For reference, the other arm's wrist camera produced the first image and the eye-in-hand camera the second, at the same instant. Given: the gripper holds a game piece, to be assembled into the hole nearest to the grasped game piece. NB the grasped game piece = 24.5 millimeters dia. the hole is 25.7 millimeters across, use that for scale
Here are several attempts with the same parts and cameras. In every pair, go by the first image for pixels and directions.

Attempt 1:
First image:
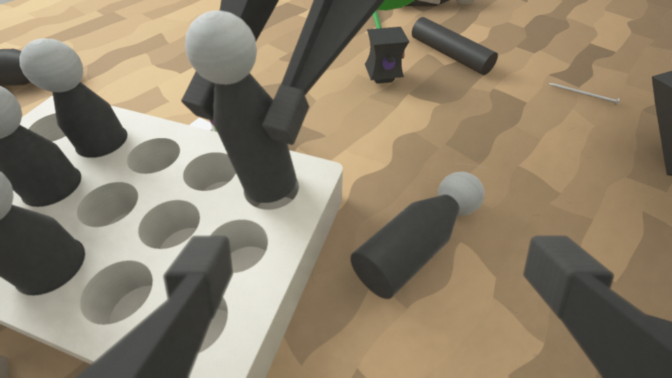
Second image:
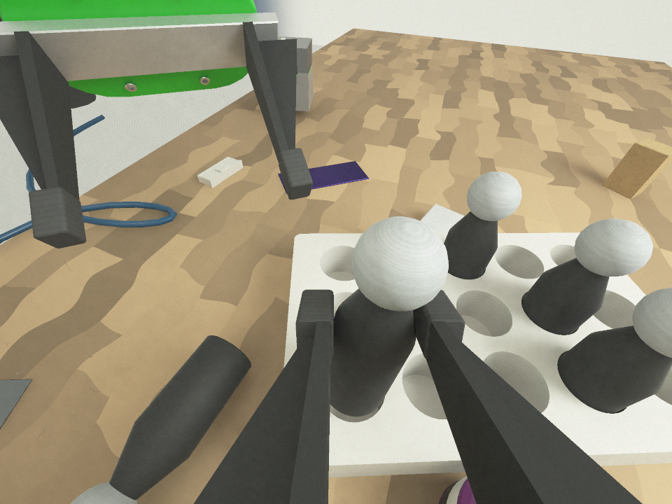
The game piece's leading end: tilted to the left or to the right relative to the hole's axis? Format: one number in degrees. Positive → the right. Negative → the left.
5
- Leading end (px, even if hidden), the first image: [270, 182]
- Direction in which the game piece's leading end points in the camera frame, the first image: [0.10, 0.64, 0.76]
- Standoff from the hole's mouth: 3.6 mm

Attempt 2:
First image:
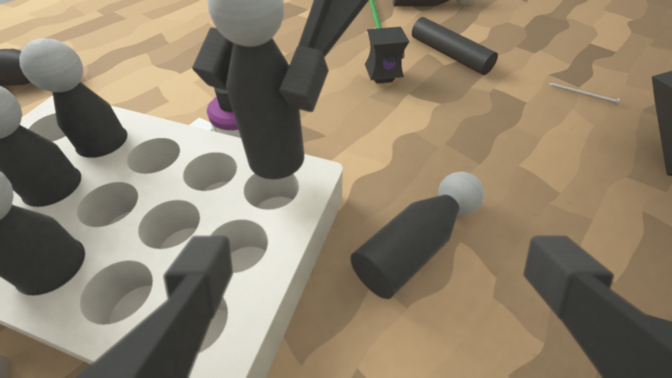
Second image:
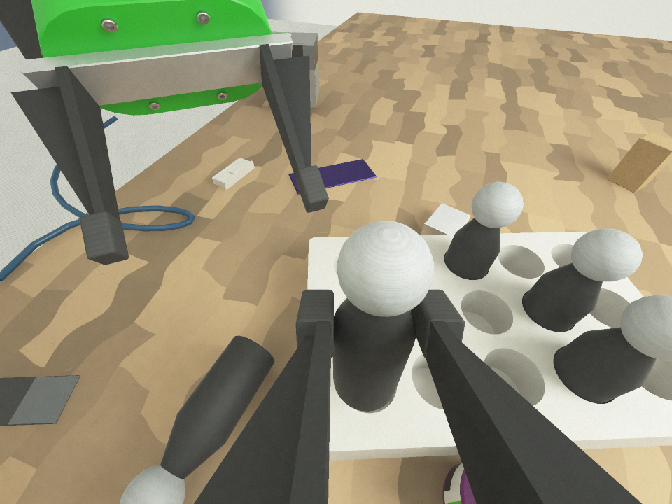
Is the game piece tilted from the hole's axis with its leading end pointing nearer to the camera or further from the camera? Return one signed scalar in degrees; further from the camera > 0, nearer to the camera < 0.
2
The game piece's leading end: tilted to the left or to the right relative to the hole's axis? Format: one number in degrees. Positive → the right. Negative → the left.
1
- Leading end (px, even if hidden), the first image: [276, 158]
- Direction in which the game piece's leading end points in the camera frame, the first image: [0.01, 0.61, 0.79]
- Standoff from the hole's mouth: 16.3 mm

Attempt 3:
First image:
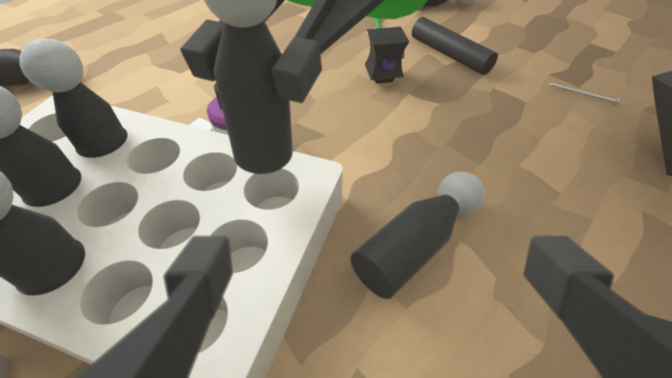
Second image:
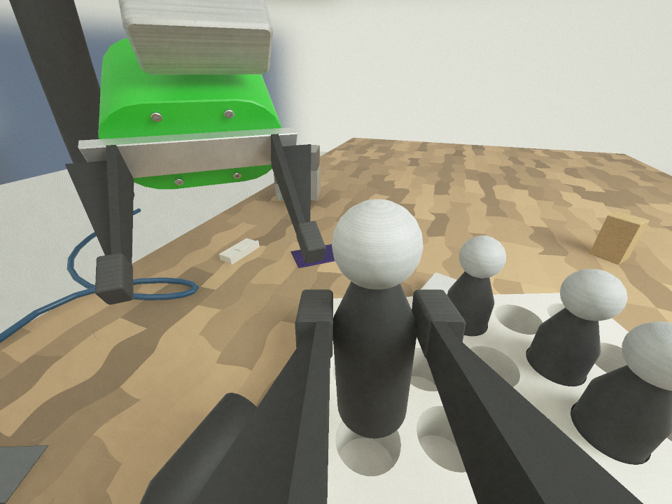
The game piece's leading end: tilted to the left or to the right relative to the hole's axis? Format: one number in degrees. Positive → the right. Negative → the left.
-3
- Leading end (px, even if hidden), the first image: [263, 153]
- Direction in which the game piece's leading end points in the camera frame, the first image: [-0.04, 0.65, 0.76]
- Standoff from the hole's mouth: 22.4 mm

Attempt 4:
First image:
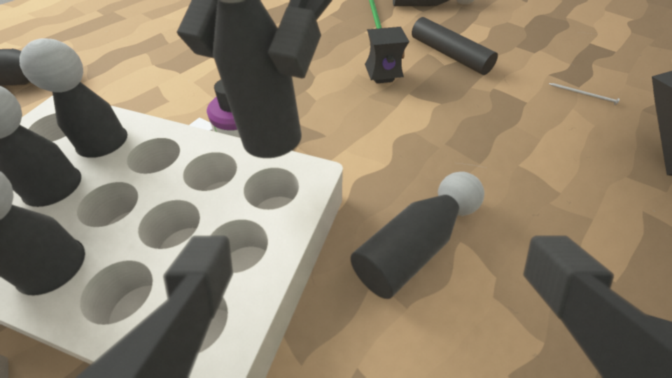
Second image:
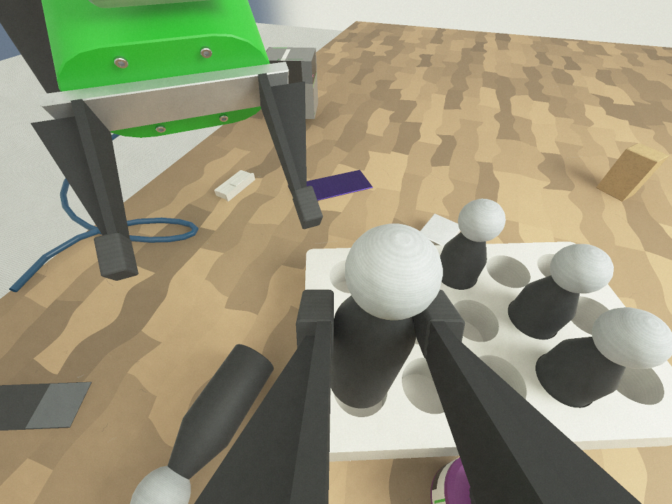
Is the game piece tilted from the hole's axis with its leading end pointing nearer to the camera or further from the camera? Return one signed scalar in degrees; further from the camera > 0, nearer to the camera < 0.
-2
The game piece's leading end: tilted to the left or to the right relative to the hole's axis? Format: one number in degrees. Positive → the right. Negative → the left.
3
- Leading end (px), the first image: [272, 138]
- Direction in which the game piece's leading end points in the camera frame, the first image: [0.06, 0.66, 0.75]
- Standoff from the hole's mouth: 27.5 mm

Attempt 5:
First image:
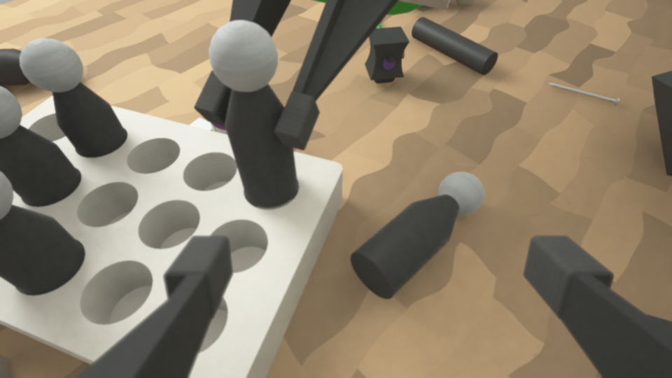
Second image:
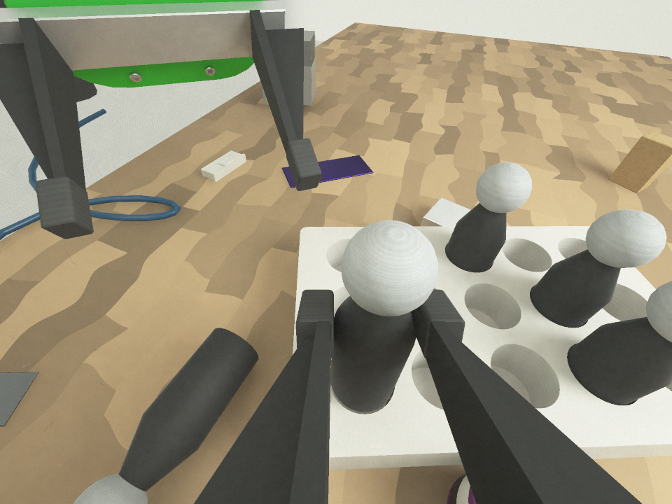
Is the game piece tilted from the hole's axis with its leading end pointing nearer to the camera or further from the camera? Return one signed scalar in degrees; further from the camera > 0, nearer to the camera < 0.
0
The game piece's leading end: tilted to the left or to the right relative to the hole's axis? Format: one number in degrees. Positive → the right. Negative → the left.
0
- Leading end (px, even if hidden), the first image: [271, 187]
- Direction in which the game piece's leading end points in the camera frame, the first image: [0.01, 0.64, 0.77]
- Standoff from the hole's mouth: 0.2 mm
